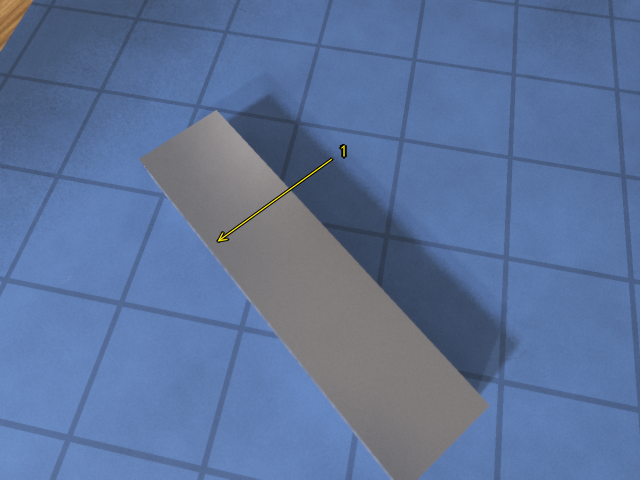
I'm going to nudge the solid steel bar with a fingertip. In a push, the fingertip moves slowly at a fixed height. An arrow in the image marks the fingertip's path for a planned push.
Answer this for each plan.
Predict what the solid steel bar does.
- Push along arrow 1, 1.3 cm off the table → It slides, and turns counterclockwise by about 30° (seen from above).
